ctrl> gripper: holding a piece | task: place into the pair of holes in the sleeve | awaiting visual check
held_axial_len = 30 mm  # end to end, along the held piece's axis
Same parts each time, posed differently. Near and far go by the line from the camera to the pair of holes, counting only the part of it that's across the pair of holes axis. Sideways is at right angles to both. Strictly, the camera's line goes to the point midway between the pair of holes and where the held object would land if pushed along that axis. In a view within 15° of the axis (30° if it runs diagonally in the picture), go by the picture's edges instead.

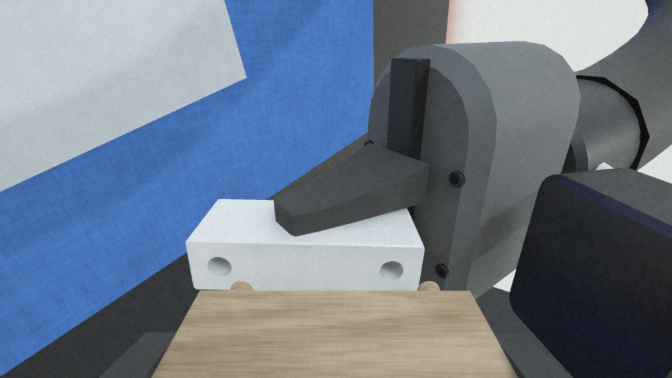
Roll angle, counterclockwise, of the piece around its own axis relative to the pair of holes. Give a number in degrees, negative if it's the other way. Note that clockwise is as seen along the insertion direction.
+2

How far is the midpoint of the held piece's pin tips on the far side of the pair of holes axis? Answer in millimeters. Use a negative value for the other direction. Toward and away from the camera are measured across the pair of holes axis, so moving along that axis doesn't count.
0

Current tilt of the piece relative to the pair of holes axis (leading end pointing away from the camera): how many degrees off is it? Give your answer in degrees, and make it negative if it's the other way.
0

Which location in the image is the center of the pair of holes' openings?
x=305, y=268

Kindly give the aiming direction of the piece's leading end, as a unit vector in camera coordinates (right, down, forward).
[0.00, -0.40, 0.92]

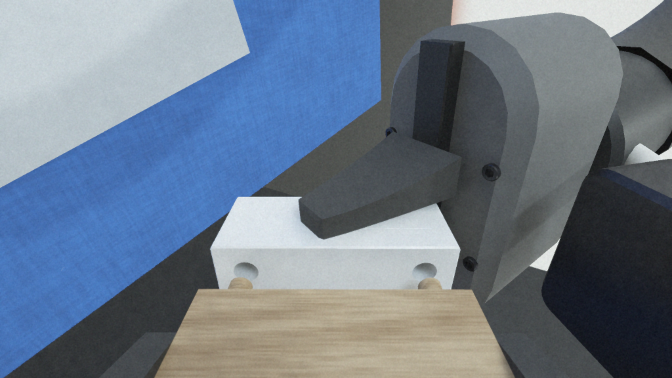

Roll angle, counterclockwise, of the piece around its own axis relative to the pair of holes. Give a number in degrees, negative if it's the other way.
0

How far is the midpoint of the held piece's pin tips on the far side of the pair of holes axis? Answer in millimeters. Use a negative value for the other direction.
0

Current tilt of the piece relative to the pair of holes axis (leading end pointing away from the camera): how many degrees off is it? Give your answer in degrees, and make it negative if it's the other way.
0

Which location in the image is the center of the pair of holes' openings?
x=335, y=272

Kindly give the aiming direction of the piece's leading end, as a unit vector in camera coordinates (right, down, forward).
[0.00, -0.48, 0.88]

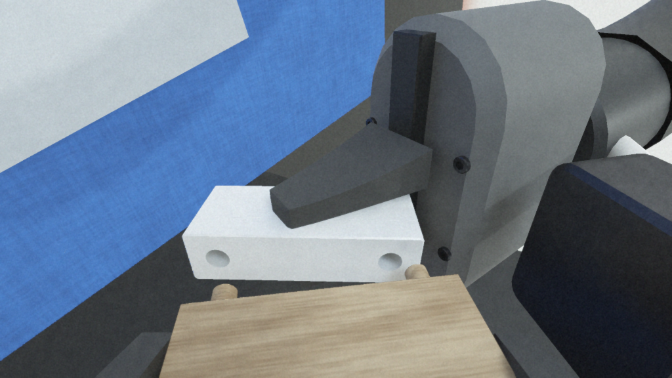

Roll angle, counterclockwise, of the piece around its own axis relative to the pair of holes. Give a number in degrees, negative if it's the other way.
0

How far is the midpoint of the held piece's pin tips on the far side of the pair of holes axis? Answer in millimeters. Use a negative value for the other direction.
-2

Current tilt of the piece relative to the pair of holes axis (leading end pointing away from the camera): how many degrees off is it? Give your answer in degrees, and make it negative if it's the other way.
-2

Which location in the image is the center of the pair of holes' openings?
x=303, y=260

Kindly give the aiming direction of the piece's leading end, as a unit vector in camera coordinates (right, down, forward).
[-0.14, -0.56, 0.81]

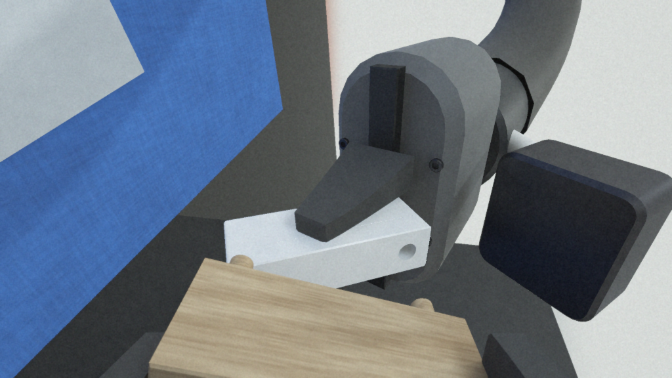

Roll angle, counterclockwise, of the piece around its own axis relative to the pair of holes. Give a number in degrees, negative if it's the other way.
-18

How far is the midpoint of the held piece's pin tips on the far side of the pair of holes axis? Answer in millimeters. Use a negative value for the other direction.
-9

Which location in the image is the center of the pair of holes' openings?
x=339, y=268

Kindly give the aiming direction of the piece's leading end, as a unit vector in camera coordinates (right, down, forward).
[0.00, -0.48, 0.88]

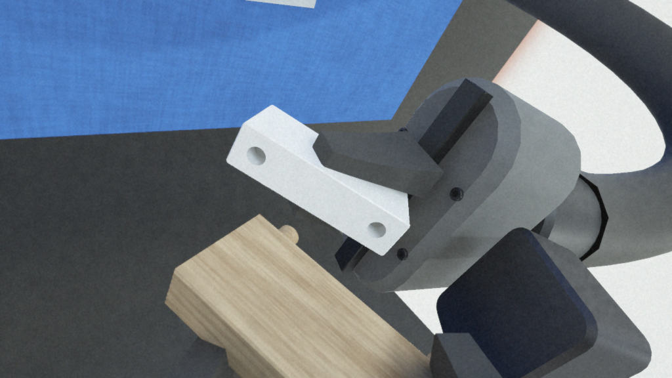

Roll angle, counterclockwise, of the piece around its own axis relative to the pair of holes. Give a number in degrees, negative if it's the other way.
+2

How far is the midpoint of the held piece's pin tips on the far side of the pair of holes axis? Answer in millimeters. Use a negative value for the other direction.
+5

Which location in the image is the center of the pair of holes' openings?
x=317, y=194

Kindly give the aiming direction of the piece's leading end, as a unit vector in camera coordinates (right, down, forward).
[0.45, -0.35, 0.82]

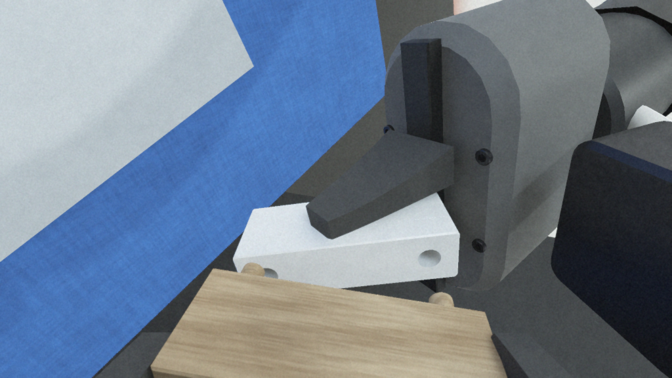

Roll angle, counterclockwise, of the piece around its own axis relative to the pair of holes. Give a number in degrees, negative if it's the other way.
-13

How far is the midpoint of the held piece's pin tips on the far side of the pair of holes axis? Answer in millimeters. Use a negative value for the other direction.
-5

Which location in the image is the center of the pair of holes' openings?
x=346, y=267

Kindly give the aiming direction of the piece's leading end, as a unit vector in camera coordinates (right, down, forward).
[0.12, -0.49, 0.87]

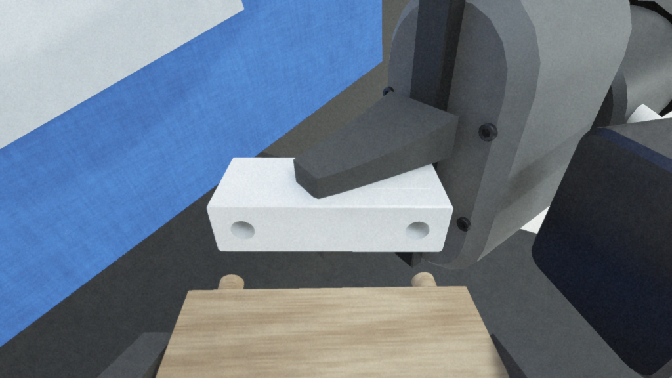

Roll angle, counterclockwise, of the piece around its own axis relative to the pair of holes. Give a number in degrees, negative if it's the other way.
-3

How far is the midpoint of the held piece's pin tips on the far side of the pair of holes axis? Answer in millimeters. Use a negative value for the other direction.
+5

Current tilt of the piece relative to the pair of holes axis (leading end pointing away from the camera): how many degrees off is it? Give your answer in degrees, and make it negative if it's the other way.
0

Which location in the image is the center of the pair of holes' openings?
x=330, y=230

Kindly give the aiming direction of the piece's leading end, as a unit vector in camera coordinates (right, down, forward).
[-0.06, -0.57, 0.82]

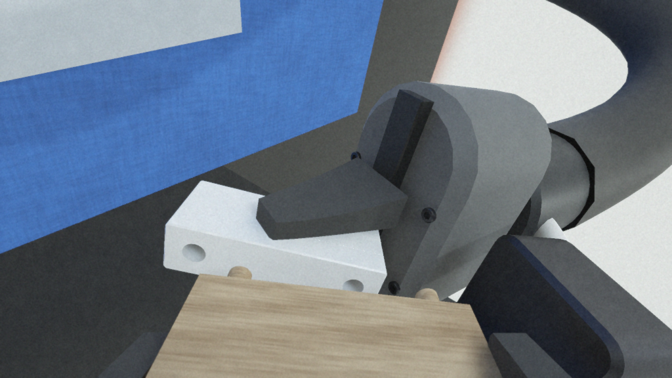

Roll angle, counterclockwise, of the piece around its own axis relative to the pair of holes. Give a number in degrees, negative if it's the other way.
+7

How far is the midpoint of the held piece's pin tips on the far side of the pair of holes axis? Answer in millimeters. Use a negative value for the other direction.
-8

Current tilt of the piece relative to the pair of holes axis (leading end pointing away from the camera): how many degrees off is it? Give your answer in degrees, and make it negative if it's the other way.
0

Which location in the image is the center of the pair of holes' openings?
x=276, y=270

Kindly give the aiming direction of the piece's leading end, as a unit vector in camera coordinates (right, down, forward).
[0.00, -0.48, 0.88]
